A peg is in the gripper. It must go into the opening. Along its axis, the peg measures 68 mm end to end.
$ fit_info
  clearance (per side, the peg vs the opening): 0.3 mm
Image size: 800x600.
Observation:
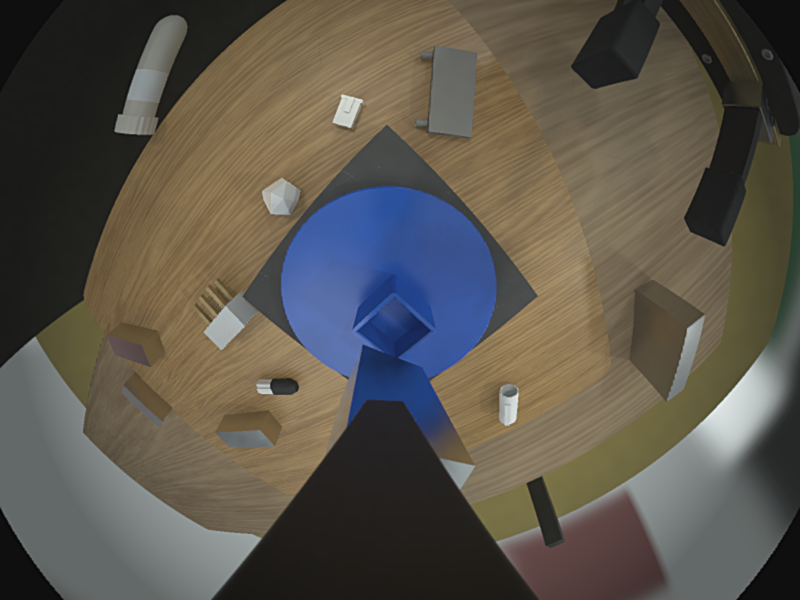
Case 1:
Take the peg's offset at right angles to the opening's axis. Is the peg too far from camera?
Yes

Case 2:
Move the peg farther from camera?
No

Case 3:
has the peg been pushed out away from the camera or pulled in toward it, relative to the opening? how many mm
pushed out away from the camera, 4.4 mm

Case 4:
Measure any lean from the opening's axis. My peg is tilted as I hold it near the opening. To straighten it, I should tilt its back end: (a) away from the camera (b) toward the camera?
a

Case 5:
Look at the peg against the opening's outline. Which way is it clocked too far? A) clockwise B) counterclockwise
B

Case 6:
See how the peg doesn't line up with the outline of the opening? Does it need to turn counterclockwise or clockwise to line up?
clockwise

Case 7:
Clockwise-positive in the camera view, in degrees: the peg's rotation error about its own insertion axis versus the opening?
-21°

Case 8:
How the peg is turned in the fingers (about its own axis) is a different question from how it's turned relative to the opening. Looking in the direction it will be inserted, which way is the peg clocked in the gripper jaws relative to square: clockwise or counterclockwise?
Clockwise

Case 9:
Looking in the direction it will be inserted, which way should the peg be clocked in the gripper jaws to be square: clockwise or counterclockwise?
Counterclockwise

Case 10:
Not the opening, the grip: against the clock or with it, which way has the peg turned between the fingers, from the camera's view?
with

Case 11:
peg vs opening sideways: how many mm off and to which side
5.3 mm, left

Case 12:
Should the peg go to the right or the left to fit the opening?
It should go to the right.
